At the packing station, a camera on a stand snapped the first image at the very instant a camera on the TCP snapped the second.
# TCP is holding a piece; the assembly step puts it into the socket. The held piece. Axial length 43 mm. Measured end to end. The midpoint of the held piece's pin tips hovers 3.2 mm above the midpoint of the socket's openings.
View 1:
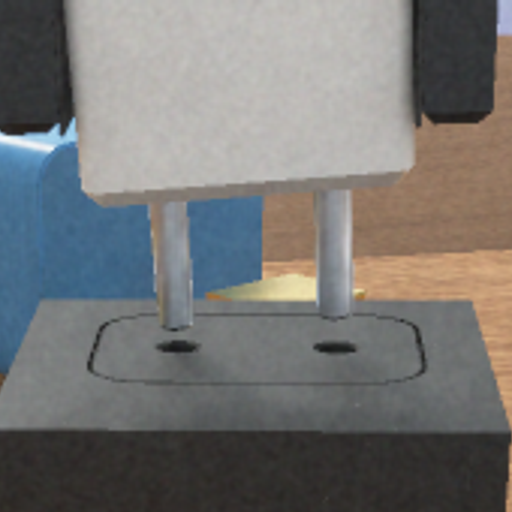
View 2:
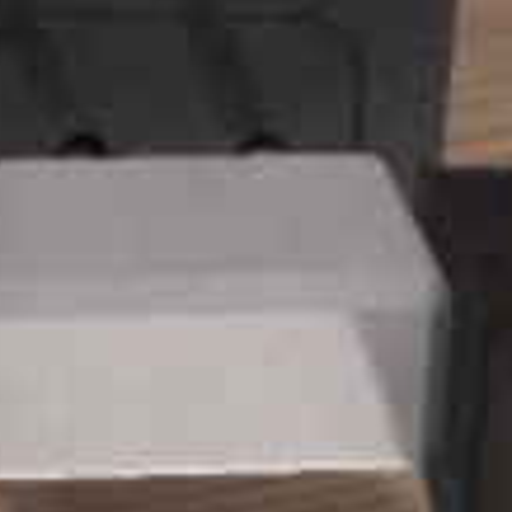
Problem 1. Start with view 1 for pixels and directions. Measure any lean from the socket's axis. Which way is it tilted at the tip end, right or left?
right
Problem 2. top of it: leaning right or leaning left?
left
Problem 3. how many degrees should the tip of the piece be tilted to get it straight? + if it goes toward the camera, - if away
+4°
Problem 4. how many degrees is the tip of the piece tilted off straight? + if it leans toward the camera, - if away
-4°
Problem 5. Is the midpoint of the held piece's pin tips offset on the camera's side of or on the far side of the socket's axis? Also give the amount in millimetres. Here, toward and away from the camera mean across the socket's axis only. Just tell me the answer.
Camera's side, 0.2 mm
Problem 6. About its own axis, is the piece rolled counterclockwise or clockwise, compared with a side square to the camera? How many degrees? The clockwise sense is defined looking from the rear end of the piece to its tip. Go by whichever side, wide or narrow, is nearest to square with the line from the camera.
Clockwise, 2°
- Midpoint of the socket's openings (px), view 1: [257, 347]
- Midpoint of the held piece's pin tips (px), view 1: [256, 320]
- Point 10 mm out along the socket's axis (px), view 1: [258, 262]
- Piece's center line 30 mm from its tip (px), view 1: [241, 55]
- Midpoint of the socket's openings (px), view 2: [172, 155]
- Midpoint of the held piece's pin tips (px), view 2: [172, 167]
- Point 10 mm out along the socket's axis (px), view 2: [168, 199]
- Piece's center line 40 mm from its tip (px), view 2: [193, 370]
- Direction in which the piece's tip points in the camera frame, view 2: [-0.05, -0.33, 0.94]
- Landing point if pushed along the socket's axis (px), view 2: [173, 154]
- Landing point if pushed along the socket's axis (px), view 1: [255, 347]
